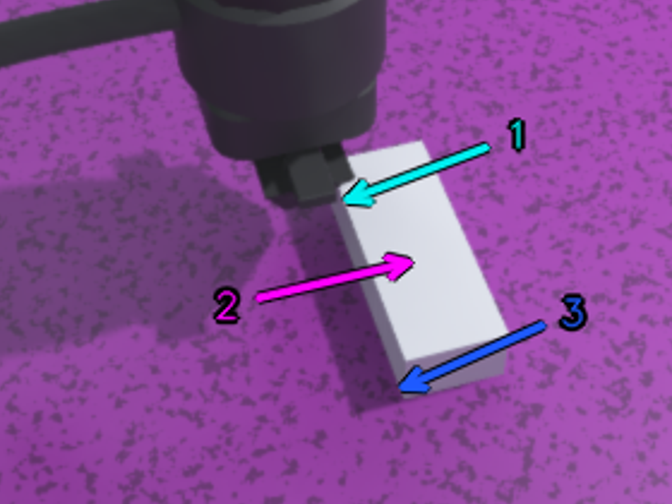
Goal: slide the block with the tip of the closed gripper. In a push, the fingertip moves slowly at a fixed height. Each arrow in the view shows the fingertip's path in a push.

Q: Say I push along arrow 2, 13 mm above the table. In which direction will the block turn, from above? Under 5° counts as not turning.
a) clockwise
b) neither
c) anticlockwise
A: b
